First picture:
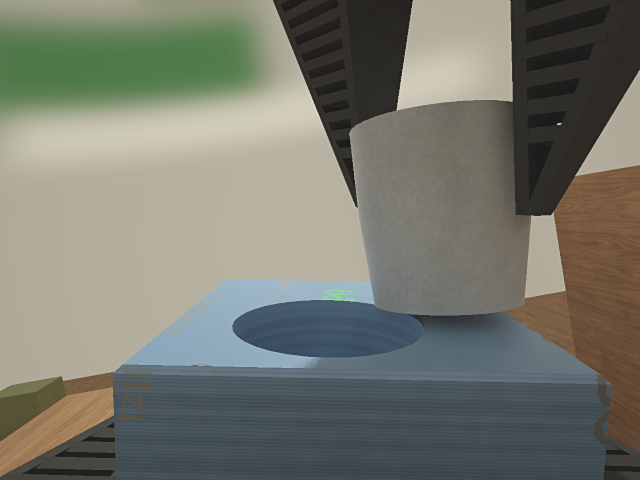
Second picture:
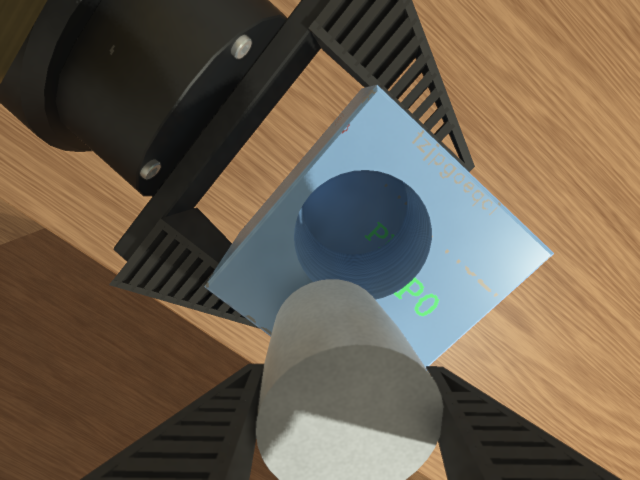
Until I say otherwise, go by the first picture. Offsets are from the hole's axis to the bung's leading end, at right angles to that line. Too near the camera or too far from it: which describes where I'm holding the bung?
Too far from it.
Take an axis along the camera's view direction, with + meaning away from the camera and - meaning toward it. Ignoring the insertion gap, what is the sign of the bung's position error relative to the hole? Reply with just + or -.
+
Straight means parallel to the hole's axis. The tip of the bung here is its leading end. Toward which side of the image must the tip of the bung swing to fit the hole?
Left
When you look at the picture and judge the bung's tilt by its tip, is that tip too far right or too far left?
The tip is too far right.
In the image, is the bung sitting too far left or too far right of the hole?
Right
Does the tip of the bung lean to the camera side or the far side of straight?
It leans to the camera side, by 5°.
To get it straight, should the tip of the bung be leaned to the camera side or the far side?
Lean it 5° to the far side.
